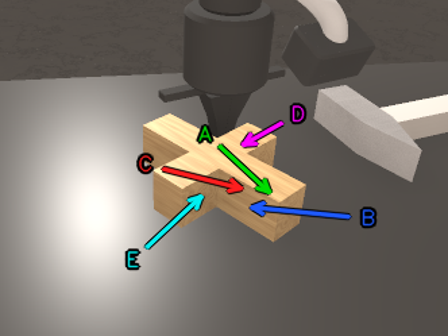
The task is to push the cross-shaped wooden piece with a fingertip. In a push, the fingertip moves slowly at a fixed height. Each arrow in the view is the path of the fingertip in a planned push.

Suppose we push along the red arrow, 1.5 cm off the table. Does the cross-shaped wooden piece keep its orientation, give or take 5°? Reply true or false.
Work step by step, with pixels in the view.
The push goes from [163, 169] to [240, 188].
In the view, it goes mostly right.
The center of mass is at [216, 171].
The push's line passes below the center of mass.
Pushing right, below the center of mass, turns it counterclockwise.
Answer: false
